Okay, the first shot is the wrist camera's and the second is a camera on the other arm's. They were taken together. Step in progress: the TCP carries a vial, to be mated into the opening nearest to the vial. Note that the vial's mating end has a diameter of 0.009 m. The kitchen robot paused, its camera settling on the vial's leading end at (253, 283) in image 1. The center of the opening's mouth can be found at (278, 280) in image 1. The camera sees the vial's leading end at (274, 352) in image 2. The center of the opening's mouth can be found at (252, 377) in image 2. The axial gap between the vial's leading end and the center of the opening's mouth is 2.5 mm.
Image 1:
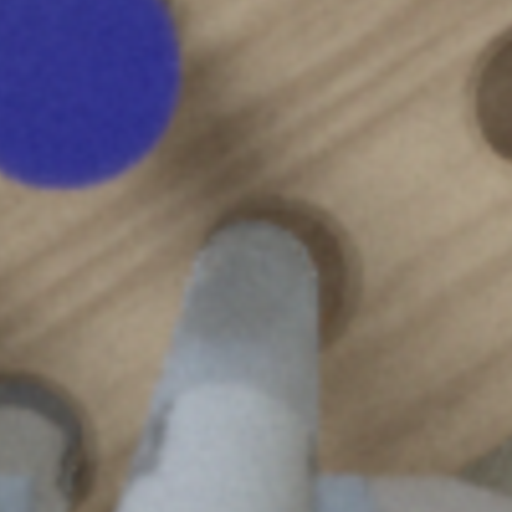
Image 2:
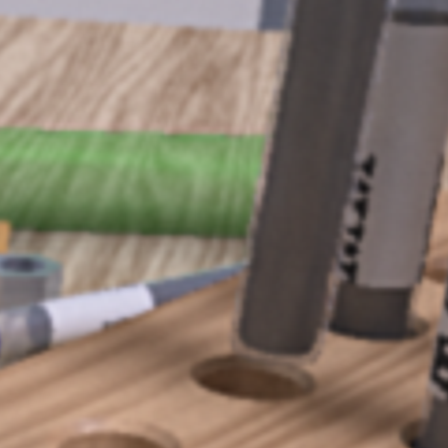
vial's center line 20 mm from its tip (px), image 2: (314, 144)
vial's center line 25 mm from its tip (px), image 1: (242, 359)
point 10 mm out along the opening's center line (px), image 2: (265, 278)

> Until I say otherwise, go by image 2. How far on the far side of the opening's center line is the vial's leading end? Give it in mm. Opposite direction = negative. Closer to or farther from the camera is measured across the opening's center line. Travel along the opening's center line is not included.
0.6

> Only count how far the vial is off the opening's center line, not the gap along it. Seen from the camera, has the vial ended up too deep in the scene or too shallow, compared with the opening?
Too deep

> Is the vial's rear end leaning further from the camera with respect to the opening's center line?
yes

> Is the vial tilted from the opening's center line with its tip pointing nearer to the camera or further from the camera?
nearer
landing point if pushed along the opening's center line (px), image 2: (270, 376)

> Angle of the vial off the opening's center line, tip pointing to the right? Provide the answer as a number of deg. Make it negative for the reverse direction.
-3

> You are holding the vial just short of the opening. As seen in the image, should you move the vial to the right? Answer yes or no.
No

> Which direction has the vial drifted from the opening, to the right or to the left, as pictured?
It has drifted to the right.
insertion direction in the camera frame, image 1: [-0.01, -0.22, 0.98]
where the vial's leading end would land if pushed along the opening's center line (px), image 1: (252, 277)
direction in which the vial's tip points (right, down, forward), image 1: [0.05, -0.24, 0.97]
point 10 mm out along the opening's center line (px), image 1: (285, 304)
